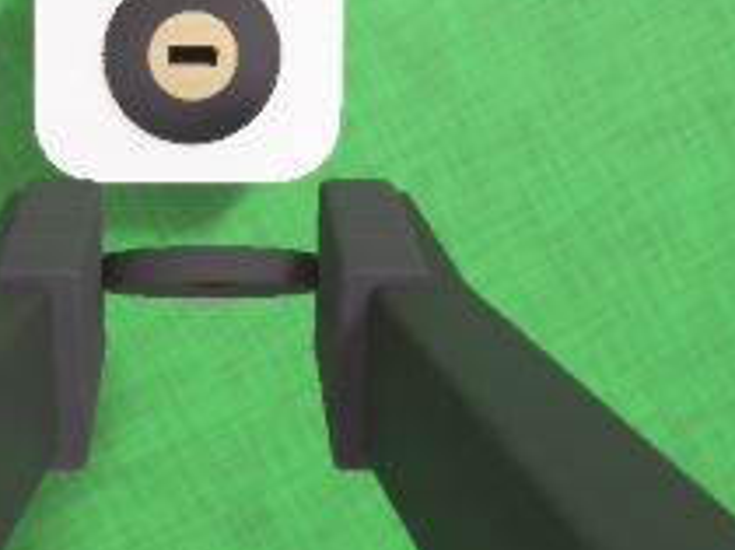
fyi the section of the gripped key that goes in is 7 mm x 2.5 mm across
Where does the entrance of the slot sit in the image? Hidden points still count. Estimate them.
(193, 55)
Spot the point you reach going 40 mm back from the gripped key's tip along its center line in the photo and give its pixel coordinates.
(210, 270)
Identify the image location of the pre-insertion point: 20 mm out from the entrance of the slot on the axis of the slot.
(206, 66)
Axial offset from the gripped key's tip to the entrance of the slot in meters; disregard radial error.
Hard to tell from nearly end-on: probably 0.0000 to 0.0140 m. A side view would settle it.
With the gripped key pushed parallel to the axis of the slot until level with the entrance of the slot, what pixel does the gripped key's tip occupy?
(202, 278)
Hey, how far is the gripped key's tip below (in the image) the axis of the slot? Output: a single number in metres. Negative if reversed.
0.0333
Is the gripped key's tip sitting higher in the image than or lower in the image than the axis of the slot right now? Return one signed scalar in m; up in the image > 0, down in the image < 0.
-0.0333
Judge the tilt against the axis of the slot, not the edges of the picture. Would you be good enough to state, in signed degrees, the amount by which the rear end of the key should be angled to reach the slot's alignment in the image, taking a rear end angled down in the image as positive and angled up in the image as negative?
+20.0°
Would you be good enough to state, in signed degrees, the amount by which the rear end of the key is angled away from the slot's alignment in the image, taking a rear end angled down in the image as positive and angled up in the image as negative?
-20.0°
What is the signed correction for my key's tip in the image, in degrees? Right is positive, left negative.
-5.5°
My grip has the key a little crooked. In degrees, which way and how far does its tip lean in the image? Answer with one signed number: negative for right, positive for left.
-5.5°
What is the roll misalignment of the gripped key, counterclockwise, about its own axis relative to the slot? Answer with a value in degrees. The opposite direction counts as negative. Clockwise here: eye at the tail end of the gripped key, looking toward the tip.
0.0
